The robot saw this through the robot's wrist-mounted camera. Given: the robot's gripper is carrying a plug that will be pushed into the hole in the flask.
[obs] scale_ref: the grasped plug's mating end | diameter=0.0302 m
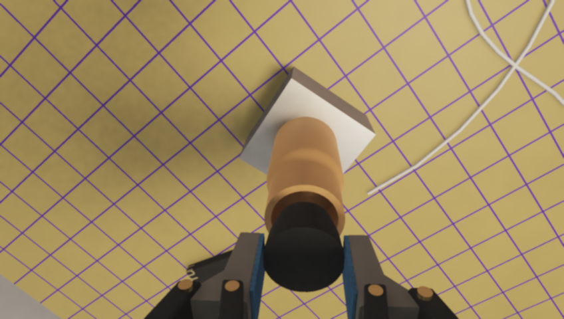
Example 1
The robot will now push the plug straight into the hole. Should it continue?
Yes. It's lined up and straight, so slide it straight in.

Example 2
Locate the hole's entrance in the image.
(304, 220)

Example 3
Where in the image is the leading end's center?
(304, 225)

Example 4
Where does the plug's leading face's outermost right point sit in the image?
(332, 226)

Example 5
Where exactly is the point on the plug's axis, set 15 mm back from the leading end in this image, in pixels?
(303, 246)

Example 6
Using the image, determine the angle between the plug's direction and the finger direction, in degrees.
0

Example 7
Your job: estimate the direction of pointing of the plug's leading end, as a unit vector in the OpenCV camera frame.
[0.05, -0.42, 0.91]

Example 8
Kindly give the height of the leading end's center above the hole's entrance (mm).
4.1

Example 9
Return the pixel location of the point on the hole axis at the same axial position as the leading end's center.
(304, 225)

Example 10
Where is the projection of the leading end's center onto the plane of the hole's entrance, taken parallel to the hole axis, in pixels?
(304, 220)
